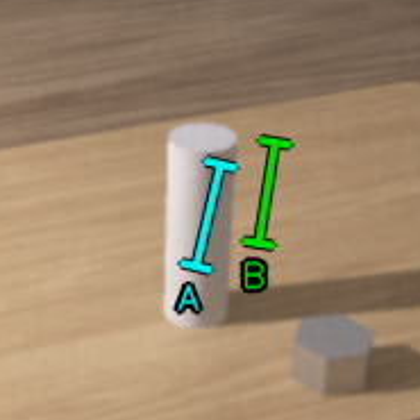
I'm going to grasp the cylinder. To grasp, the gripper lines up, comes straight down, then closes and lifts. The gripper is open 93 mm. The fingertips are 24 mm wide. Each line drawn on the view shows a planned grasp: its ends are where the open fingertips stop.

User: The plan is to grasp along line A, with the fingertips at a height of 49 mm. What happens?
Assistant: It's held firmly, and lifts cleanly.
